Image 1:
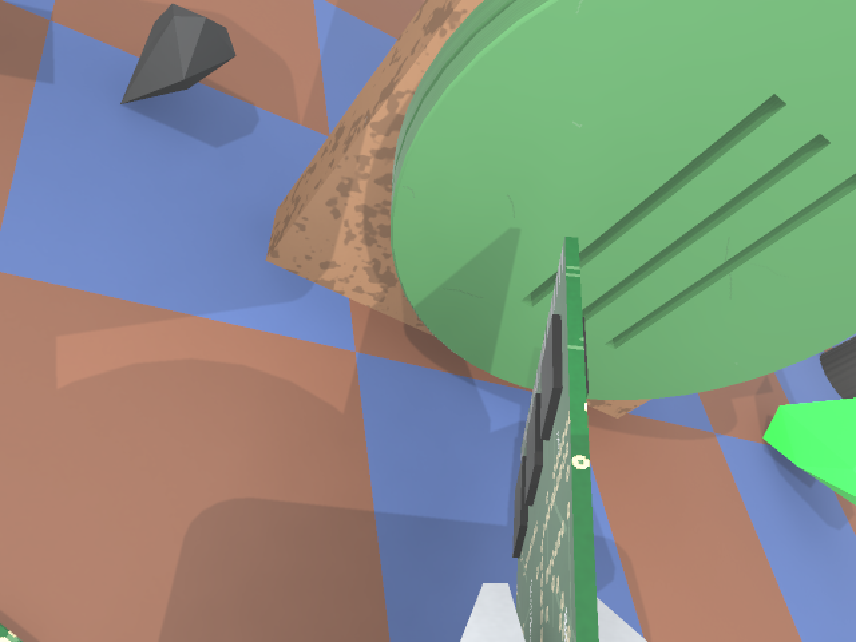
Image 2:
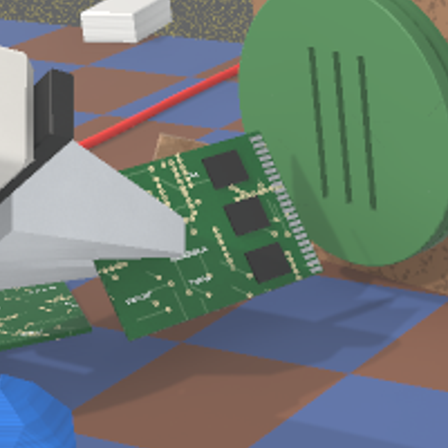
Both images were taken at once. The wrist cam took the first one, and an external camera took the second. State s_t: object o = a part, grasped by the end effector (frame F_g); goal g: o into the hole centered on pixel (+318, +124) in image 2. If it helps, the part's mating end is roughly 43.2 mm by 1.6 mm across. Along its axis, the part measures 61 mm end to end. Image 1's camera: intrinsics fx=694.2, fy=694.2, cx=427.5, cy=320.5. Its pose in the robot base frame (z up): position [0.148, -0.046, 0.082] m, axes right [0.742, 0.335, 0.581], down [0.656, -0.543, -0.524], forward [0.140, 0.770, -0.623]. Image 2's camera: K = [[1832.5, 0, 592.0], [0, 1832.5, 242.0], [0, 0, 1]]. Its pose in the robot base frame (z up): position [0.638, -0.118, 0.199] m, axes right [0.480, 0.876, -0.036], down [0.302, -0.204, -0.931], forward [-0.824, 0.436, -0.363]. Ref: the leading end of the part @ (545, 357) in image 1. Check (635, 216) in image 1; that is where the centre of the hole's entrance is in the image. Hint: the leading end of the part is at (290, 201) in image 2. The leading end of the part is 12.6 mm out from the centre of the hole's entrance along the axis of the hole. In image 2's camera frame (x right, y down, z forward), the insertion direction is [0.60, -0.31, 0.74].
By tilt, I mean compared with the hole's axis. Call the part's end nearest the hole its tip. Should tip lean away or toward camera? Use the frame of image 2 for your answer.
away
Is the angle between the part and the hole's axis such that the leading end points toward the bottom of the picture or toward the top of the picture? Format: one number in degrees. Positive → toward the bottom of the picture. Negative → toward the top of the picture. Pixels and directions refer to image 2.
3
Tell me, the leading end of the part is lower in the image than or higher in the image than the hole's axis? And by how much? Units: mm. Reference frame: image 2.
Lower, 17 mm
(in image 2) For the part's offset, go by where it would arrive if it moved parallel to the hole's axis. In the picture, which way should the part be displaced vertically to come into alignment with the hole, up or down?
Up
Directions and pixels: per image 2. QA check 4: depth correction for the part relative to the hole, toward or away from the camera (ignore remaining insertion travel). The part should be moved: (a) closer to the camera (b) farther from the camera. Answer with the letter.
a
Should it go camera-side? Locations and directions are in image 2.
Yes.
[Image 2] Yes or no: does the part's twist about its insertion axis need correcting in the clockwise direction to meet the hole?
Yes
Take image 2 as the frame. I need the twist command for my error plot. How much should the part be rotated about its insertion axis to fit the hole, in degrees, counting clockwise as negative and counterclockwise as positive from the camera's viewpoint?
-34°
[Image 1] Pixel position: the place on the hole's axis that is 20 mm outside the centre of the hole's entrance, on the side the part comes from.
(667, 330)
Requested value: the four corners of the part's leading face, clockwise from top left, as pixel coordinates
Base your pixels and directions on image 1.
(564, 237), (578, 238), (531, 446), (521, 445)
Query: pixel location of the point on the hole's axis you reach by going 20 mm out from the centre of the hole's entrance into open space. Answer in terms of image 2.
(265, 143)
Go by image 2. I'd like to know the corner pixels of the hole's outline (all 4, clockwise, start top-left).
(308, 46), (314, 47), (328, 199), (322, 197)
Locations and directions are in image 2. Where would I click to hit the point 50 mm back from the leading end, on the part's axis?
(132, 252)
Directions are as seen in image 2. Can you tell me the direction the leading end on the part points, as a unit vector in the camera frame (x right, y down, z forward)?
[0.71, -0.28, 0.64]
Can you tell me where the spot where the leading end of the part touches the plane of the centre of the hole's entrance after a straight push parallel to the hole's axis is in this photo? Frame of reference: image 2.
(323, 188)
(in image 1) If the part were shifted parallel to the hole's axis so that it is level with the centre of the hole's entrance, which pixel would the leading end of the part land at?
(536, 291)
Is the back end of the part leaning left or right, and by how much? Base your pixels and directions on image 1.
Left, 5°
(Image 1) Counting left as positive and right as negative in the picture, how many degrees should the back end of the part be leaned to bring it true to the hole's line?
-5°
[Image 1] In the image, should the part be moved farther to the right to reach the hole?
Yes
